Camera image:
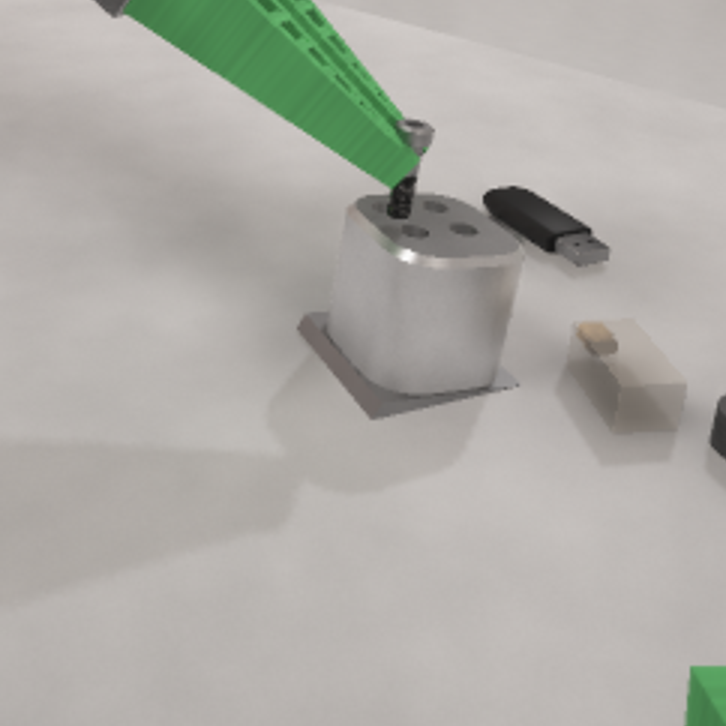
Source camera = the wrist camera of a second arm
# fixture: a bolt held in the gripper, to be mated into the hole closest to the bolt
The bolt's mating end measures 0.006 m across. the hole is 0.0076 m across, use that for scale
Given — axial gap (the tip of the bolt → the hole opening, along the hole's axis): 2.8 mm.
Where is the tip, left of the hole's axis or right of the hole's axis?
left
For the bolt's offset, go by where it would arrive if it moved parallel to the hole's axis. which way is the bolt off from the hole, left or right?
left
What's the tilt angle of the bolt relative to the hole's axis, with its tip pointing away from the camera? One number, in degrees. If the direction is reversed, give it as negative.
0
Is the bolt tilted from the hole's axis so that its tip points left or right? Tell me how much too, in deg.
0°
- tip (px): (397, 216)
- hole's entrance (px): (413, 231)
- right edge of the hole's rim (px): (429, 234)
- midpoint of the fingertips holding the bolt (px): (410, 168)
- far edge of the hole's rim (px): (414, 225)
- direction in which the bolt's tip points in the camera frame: [-0.15, 0.93, 0.33]
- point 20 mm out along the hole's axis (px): (429, 153)
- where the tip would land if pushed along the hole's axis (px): (395, 226)
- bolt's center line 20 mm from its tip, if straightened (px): (412, 137)
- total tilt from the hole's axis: 0°
